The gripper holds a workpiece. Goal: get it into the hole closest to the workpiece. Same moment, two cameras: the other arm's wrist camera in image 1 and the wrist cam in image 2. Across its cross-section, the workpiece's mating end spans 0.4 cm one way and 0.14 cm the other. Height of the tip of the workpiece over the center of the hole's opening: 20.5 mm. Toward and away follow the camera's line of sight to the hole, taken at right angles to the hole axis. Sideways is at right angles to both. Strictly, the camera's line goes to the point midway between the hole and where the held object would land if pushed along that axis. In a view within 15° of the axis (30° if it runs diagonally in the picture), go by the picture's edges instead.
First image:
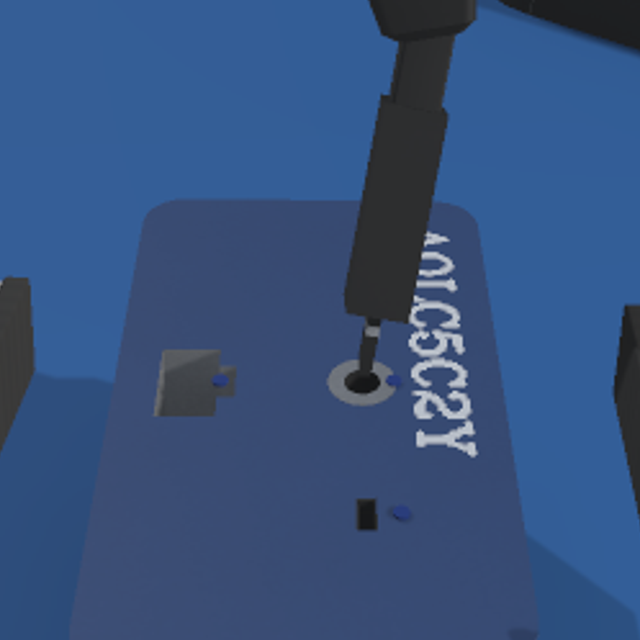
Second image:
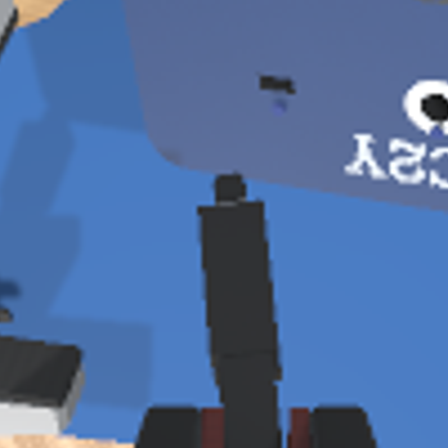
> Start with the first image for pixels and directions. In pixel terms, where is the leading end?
[363, 372]
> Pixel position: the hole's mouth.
[366, 514]
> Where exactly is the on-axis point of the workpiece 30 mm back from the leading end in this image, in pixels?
[415, 98]
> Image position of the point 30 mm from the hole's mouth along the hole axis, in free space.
[377, 306]
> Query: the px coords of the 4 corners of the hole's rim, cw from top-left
[357, 499], [374, 499], [375, 529], [358, 529]
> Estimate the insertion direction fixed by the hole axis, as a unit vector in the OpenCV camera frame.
[-0.06, 0.85, 0.52]
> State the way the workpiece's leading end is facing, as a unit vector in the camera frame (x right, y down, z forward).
[-0.19, 0.97, 0.12]
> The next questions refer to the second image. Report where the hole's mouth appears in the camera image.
[276, 84]
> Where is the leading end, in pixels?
[228, 176]
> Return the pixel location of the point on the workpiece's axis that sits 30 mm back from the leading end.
[247, 372]
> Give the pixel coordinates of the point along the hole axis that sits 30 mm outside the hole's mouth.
[198, 231]
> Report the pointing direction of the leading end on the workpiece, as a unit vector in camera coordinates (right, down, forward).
[-0.08, -0.87, 0.49]
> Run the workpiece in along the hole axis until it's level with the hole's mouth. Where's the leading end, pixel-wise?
[280, 78]
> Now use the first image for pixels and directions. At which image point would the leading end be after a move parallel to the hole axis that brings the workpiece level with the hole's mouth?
[357, 510]
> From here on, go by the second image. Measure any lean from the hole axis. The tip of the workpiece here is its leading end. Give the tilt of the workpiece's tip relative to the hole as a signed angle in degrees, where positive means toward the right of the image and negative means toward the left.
-25°
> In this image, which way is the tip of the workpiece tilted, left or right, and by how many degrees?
Left, 25 degrees
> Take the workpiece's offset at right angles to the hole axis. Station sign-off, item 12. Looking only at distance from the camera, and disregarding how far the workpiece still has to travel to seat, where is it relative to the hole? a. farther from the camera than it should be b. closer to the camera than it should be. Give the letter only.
b
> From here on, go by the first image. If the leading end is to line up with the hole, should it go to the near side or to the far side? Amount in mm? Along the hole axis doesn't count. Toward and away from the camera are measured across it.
near side, 0.6 mm
